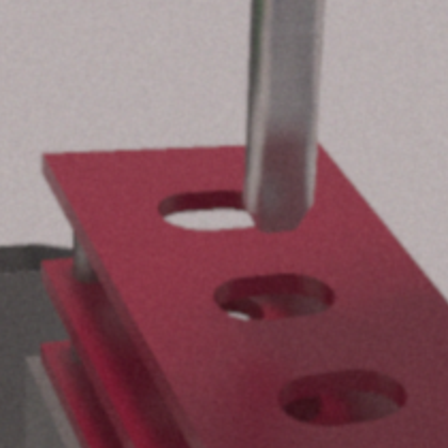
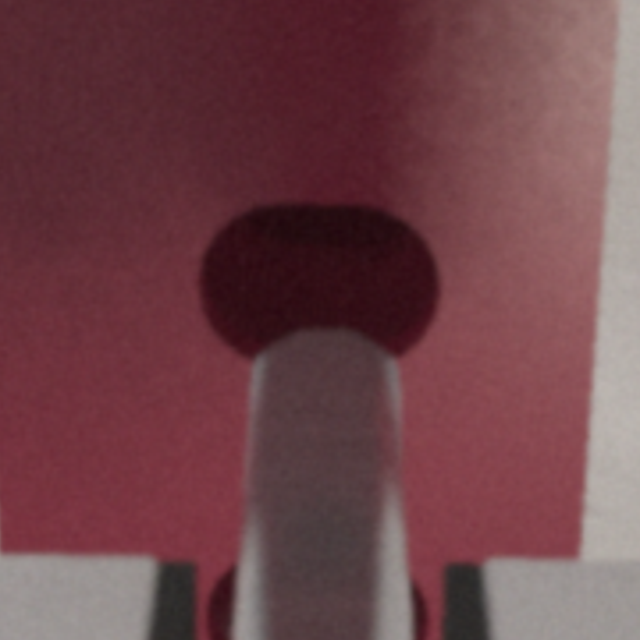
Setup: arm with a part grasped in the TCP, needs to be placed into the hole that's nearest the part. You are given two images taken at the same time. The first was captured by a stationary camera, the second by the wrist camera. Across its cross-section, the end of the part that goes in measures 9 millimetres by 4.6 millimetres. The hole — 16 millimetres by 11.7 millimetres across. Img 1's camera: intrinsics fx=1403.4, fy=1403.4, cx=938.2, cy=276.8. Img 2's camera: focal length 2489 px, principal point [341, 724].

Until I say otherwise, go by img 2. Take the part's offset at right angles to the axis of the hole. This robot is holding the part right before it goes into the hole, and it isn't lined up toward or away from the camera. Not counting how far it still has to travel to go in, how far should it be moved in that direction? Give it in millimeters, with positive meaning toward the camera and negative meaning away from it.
-0.7 mm
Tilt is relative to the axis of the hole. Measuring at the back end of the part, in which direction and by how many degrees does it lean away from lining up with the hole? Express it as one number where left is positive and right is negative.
-2°
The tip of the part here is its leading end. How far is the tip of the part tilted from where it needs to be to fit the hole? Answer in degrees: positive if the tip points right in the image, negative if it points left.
-2°
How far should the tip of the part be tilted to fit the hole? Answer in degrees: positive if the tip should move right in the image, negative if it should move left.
+2°
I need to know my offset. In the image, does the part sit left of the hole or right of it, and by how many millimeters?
Right of it, 0.8 mm
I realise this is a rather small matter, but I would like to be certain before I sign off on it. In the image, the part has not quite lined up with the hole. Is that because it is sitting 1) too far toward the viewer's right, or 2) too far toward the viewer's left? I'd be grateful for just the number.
1
